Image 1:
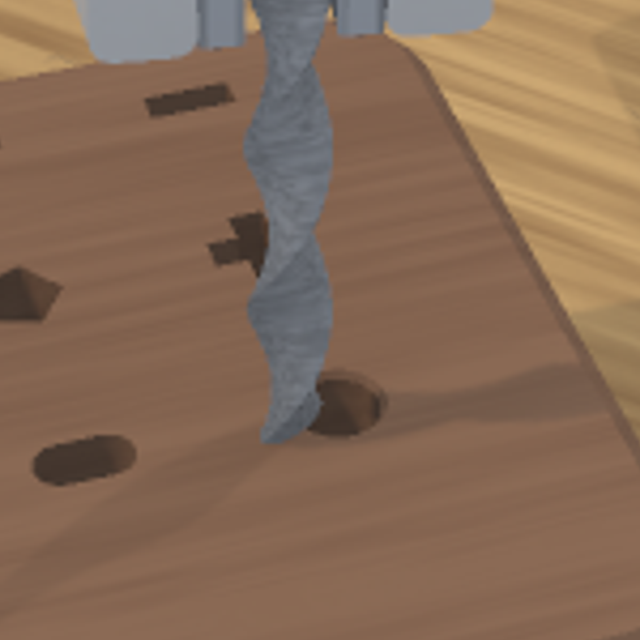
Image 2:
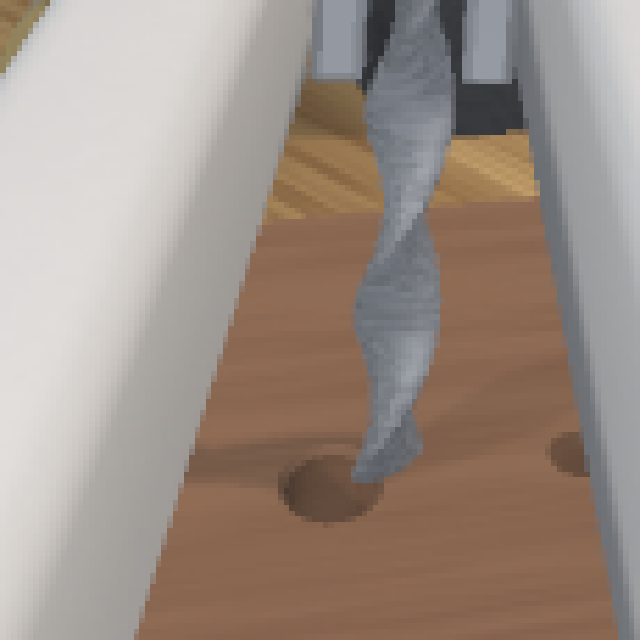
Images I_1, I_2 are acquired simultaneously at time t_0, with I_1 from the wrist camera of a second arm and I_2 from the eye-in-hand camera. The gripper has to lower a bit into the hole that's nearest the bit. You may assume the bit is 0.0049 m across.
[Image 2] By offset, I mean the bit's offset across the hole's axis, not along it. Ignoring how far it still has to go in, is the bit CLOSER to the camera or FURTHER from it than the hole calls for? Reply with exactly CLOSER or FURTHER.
FURTHER
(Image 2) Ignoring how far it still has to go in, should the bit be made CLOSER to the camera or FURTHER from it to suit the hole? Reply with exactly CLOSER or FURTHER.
CLOSER
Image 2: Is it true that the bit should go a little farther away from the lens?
No
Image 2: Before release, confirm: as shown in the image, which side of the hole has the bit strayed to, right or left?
Right
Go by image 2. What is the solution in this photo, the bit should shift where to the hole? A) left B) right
A
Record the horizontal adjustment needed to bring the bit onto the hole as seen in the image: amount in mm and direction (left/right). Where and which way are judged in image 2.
3 mm left
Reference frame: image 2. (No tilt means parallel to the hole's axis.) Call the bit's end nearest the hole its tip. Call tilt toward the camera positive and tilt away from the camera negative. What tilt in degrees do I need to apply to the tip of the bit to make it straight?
-4°
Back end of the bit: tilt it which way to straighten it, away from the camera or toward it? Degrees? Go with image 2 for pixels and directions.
Toward the camera, 4°
